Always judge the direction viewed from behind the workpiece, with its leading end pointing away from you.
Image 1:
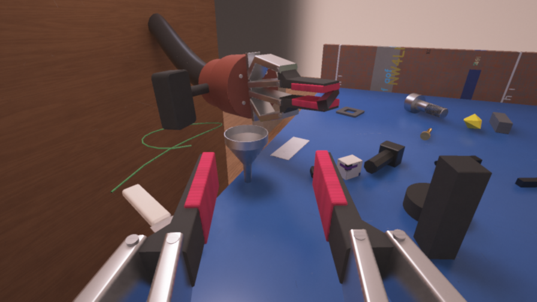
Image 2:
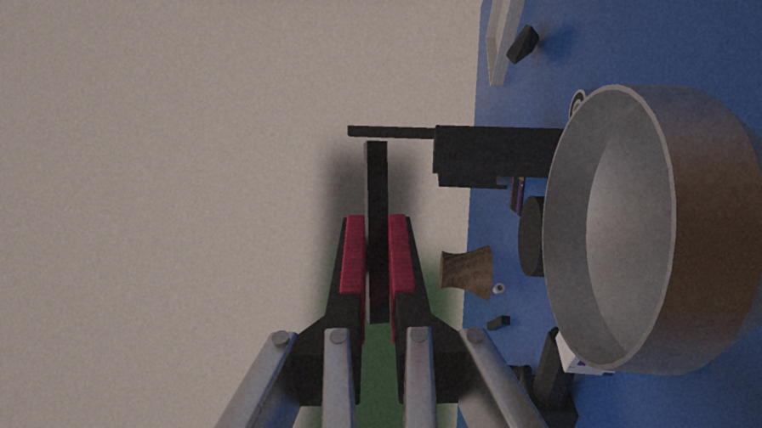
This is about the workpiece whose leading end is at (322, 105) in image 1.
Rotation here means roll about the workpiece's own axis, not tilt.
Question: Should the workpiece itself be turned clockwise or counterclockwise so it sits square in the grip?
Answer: counterclockwise
